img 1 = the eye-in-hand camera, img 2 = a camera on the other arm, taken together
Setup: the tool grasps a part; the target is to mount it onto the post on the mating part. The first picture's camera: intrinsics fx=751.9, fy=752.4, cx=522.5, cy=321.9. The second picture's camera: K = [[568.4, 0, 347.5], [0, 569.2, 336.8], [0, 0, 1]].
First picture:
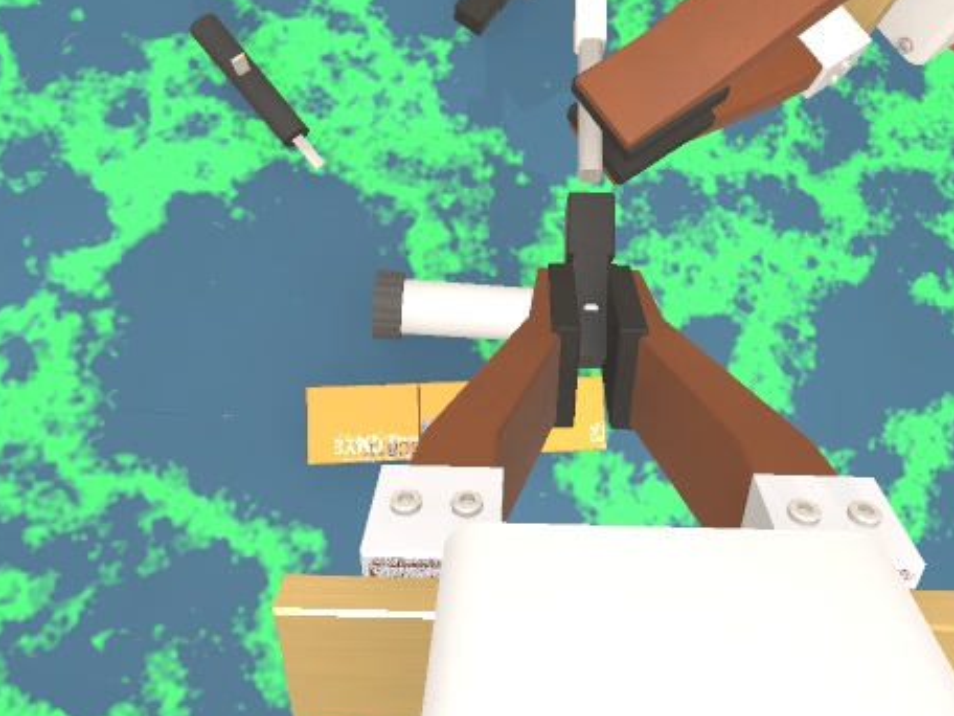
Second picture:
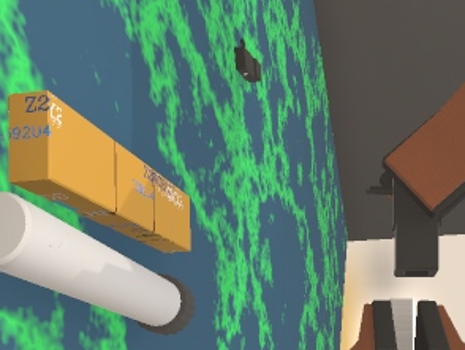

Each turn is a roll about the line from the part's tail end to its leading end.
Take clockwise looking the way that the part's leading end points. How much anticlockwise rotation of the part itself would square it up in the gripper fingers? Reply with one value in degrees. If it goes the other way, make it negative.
0
